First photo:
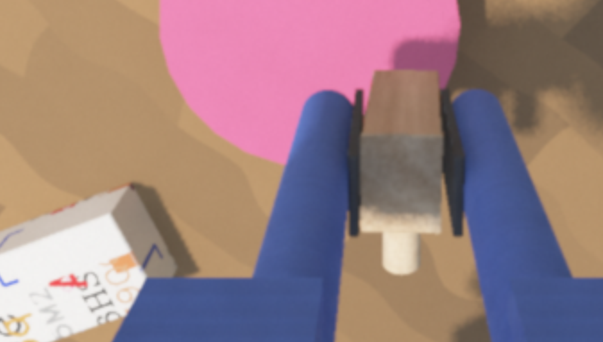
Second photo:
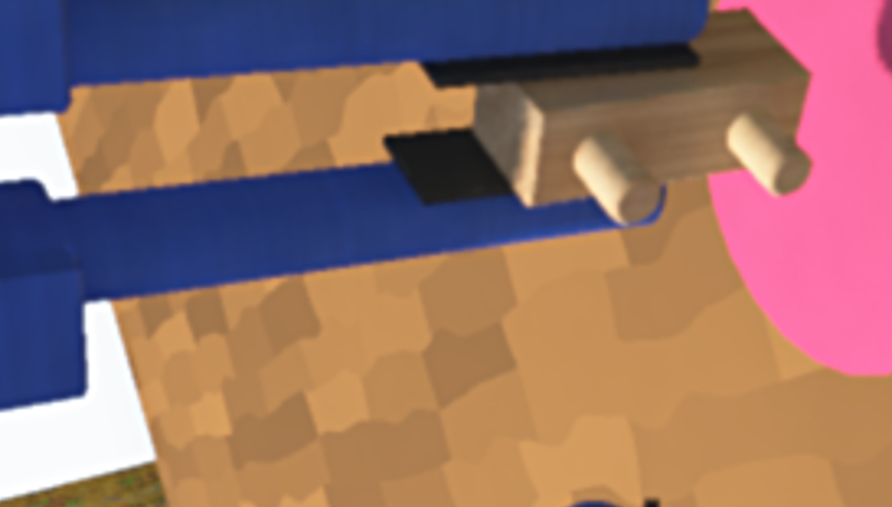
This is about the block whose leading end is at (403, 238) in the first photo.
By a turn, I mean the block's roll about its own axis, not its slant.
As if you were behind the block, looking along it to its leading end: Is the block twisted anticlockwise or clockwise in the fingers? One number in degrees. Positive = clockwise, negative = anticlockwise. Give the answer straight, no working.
2
